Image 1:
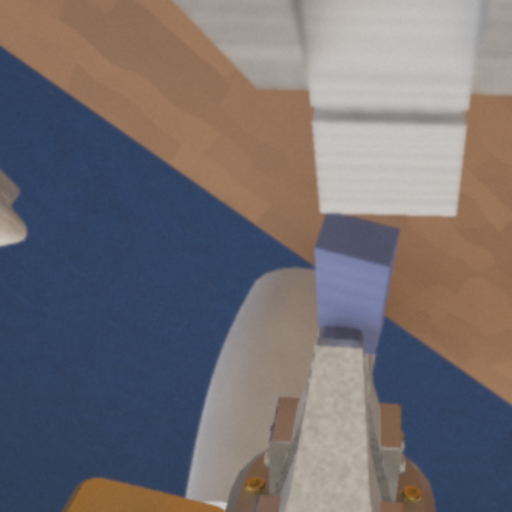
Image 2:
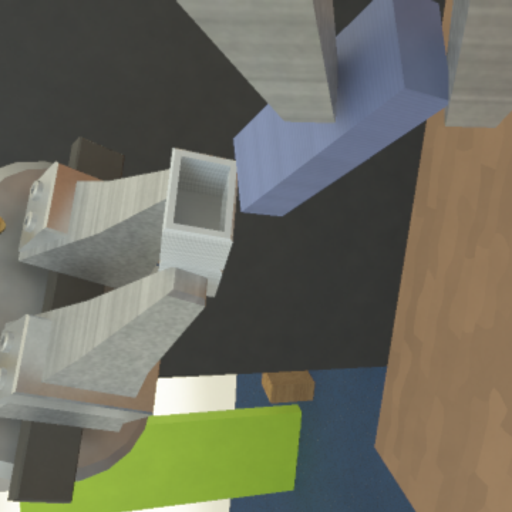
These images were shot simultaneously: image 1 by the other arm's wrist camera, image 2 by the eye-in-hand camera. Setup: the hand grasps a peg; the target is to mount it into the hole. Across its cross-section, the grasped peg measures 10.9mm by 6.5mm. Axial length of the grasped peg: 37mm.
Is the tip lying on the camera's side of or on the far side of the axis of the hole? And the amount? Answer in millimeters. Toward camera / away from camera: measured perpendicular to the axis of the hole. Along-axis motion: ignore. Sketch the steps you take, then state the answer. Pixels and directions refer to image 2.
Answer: Image 2: tip at (258, 178), hole at (202, 193)
Image 1: tip at (358, 238), hole at (389, 185)
Let g be the gap along the axis, d the offset away from image 2's camera, and s the offset to the right in image 2
s ≈ 7.3 mm
In image 2 it looks 4.1 mm out along the axis: 0.49 g + 0.87 d - 0.06 s = 4.1
In image 1 it looks 7.4 mm out along the axis: 0.77 g - 0.08 d - 0.63 s = 7.4
Solving: g = 15.2 mm, d = -3.4 mm
Final answer: Camera's side, 3.4 mm

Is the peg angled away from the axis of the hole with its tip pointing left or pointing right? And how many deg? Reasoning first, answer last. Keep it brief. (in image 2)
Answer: Tip at (258, 178)
30 mm back along its center line: (380, 77)
If it were straight, that would be at (307, 30)
The difference has a component of 84.0 px right
At about 9.57 px/mm, that's 84.0 / 9.57 = 8.8 mm
Its back end leans asin(8.8 / 30) = 17° that way, so its tip points left
Final answer: Left, 17 degrees

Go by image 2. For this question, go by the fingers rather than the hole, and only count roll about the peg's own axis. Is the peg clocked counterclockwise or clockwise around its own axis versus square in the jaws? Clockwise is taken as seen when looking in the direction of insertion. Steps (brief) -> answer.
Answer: Across its tip, its midline runs from (254, 142) to (262, 214)
Square in the fingers, that would run from (260, 144) to (255, 212)
So it's rolled about 11° counterclockwise
Final answer: Counterclockwise

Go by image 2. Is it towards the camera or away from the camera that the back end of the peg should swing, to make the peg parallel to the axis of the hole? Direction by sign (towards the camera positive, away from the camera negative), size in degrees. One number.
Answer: -2

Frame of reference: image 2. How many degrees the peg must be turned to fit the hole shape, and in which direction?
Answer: 12° clockwise

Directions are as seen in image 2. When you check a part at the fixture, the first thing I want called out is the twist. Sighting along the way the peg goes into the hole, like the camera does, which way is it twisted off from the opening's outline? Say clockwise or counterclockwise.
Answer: counterclockwise

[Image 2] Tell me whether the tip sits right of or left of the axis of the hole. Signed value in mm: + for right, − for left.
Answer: 7.3
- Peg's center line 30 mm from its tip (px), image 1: (352, 318)
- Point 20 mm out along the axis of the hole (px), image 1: (387, 296)
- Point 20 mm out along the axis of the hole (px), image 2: (216, 122)
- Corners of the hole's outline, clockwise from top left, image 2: (181, 155), (230, 166), (224, 231), (173, 223)
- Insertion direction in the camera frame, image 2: [-0.37, 0.28, 0.89]
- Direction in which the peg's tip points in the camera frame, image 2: [-0.62, 0.17, 0.77]
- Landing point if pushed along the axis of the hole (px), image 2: (242, 224)
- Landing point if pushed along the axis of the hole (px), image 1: (354, 148)

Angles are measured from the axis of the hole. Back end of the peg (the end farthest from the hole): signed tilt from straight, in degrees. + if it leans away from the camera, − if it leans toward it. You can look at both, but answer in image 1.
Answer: 17°

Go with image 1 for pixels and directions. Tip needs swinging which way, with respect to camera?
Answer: Away from the camera.
